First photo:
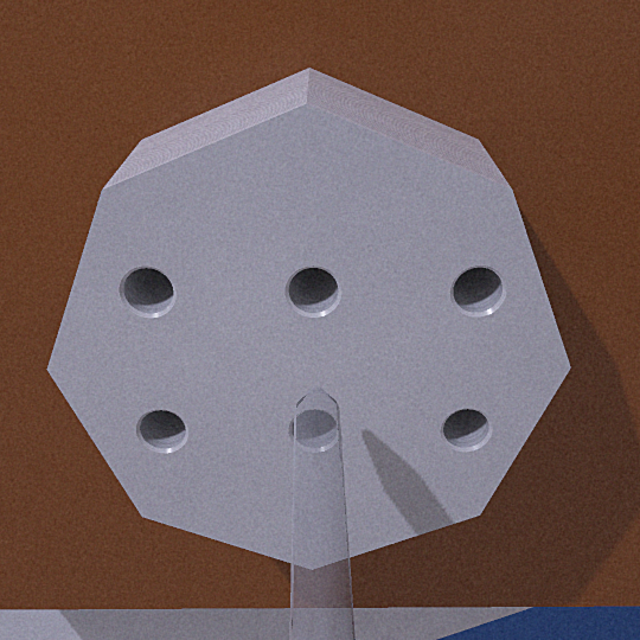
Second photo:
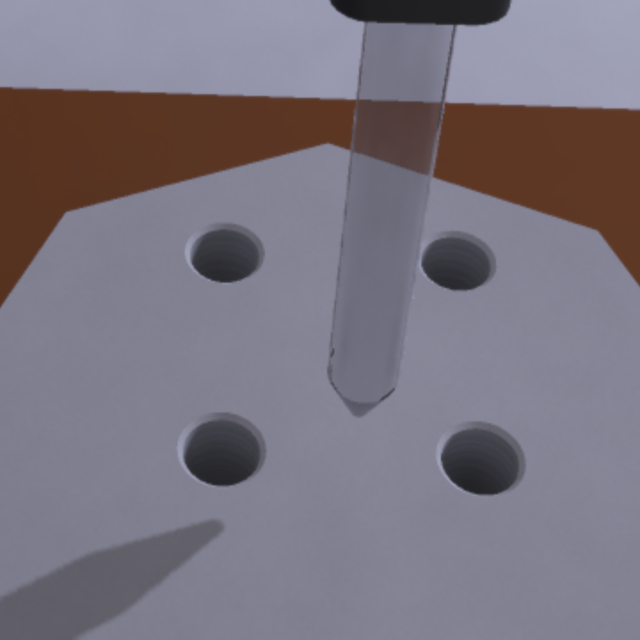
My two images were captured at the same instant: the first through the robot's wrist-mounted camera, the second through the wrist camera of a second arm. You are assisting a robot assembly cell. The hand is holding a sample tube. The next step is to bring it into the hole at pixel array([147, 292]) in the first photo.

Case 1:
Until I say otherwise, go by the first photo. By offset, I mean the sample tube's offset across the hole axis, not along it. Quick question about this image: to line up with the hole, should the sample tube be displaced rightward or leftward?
It should be displaced leftward.

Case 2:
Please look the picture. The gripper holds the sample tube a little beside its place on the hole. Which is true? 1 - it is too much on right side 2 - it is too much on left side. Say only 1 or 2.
1

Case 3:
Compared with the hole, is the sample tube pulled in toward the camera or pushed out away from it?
Pushed out

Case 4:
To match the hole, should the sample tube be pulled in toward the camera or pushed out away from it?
Pulled in
